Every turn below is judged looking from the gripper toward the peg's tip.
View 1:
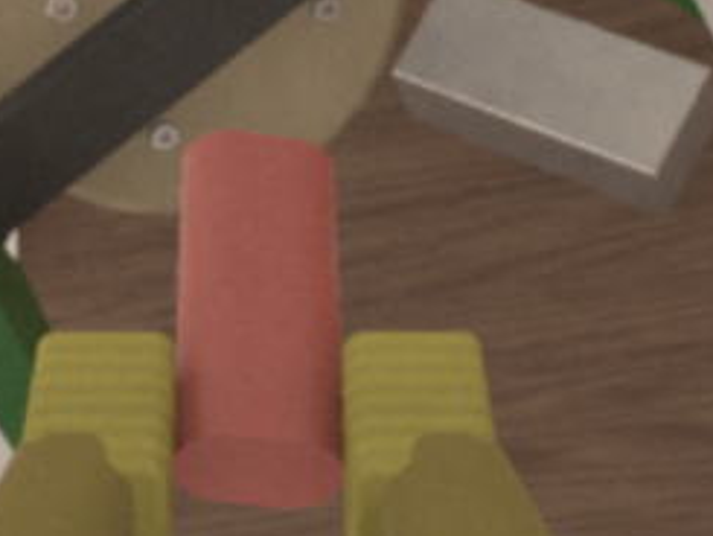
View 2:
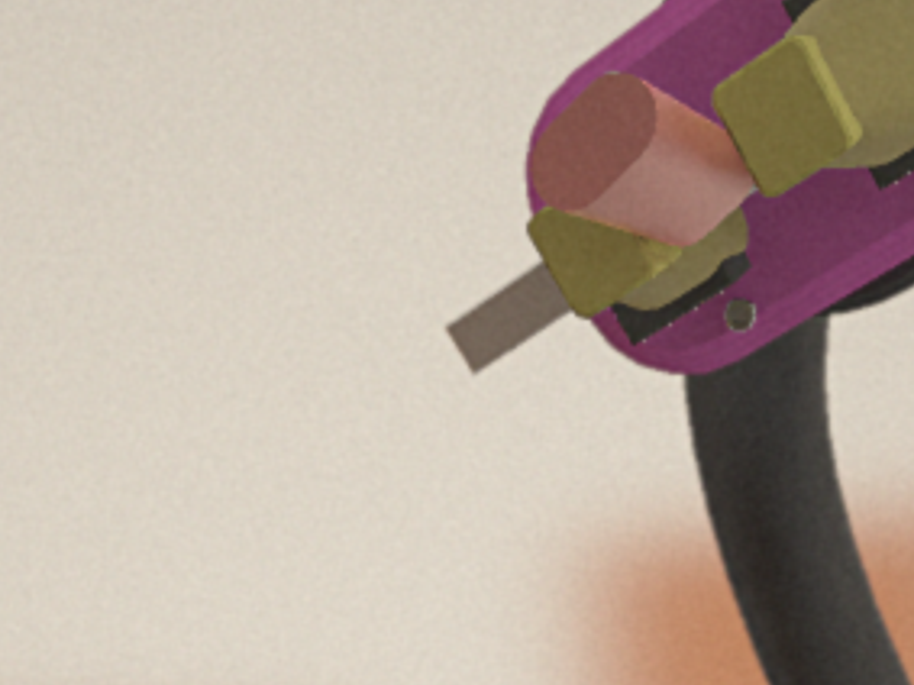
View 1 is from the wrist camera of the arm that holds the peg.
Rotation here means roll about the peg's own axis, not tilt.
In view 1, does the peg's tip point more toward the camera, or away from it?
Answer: away
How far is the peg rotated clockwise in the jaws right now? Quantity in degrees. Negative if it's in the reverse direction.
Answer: 10
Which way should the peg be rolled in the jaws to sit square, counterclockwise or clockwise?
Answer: counterclockwise
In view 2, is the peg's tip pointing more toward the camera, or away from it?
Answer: toward
